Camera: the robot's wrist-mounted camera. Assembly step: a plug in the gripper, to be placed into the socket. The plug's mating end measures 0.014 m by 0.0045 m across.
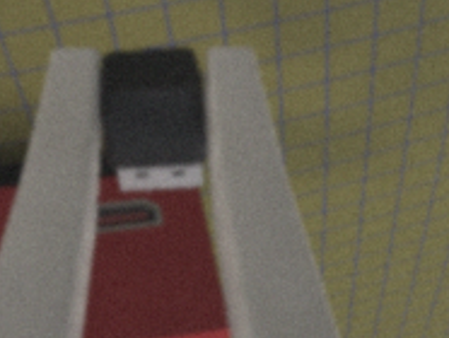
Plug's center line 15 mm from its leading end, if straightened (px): x=158, y=124
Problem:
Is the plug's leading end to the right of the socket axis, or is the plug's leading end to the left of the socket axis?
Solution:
Right
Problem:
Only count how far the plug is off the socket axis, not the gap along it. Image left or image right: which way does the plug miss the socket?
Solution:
Image right
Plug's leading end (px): x=161, y=179
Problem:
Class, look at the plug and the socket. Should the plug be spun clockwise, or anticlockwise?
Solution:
anticlockwise
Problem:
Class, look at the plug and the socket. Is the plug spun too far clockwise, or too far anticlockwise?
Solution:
clockwise
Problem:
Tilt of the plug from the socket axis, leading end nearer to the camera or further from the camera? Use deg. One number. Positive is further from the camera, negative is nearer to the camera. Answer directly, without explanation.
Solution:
-2
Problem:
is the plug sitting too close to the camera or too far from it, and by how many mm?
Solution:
too close to the camera, 9.3 mm
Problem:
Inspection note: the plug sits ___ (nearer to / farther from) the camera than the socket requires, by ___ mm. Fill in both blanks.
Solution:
Nearer to, 9.3 mm
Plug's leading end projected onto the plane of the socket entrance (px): x=166, y=249
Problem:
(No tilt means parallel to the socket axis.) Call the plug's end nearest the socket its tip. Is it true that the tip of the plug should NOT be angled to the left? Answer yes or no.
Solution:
no
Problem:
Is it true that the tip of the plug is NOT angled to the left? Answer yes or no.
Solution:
yes
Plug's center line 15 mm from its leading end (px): x=155, y=122
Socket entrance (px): x=120, y=215
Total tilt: 3°
